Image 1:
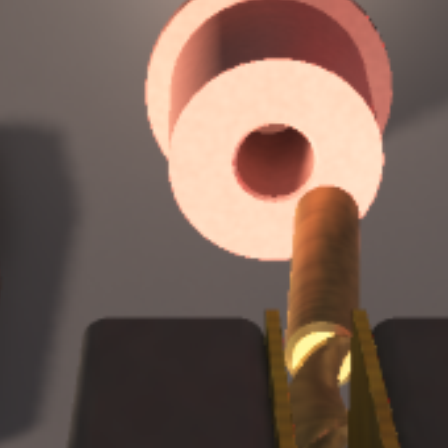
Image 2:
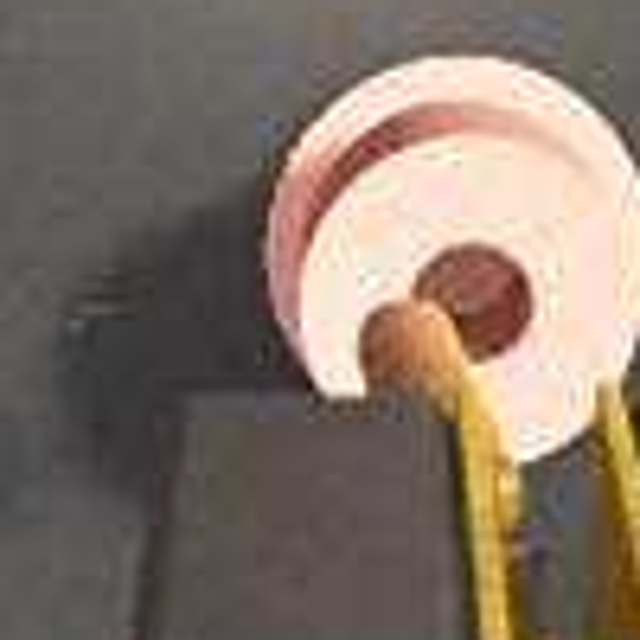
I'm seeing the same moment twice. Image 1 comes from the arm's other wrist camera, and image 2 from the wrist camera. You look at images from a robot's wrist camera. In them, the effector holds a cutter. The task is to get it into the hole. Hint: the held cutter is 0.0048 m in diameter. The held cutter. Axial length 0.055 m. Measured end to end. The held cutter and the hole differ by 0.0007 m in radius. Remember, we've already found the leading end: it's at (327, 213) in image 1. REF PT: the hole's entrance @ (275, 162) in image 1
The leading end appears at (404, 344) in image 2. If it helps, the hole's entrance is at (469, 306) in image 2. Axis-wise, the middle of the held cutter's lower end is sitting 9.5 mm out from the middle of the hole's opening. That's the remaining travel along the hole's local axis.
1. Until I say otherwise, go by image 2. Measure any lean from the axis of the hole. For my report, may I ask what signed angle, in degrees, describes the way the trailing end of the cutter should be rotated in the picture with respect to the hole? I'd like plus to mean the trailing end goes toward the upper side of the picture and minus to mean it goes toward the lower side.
+2.4°

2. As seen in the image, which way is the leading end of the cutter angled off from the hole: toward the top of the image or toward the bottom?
top

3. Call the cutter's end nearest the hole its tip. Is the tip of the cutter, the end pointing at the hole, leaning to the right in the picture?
No

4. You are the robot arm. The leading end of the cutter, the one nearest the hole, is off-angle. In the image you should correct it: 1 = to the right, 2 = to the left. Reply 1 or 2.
1
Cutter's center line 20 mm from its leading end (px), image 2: (450, 465)
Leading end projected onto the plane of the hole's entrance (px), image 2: (400, 304)
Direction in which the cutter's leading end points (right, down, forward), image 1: [0.07, -0.48, 0.87]
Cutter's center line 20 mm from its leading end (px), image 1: (323, 327)
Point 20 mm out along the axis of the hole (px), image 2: (488, 395)
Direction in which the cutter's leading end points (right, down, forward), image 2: [-0.07, -0.33, 0.94]
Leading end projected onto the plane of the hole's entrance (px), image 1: (319, 163)
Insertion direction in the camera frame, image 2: [0.00, -0.29, 0.96]
